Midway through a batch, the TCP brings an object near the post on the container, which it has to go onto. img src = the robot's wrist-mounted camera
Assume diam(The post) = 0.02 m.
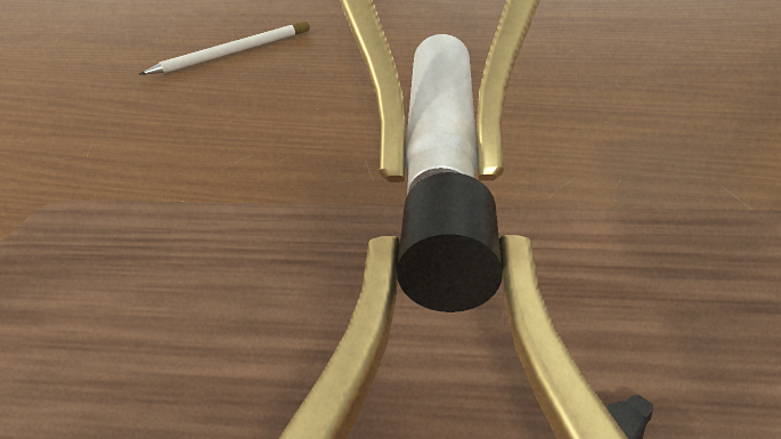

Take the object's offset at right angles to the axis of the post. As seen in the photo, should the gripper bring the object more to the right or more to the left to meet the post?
It should bring it more to the left.
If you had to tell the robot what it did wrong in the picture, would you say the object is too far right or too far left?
I'd say it's too far right.
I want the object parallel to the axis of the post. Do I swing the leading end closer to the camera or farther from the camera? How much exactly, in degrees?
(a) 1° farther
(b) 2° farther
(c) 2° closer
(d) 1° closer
c
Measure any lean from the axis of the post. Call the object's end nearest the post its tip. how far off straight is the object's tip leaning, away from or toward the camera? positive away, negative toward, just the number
+2°
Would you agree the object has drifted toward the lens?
Yes
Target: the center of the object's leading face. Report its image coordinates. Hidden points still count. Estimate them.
[449, 210]
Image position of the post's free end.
[441, 194]
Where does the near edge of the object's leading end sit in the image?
[449, 171]
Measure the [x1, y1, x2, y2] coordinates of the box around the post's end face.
[407, 166, 475, 220]
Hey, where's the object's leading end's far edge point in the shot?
[449, 245]
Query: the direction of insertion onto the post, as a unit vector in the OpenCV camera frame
[0.04, -0.62, 0.79]
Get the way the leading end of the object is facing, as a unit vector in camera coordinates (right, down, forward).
[0.05, -0.58, 0.81]
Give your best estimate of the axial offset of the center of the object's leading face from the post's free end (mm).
12.3
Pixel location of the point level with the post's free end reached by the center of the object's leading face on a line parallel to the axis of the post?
[449, 183]
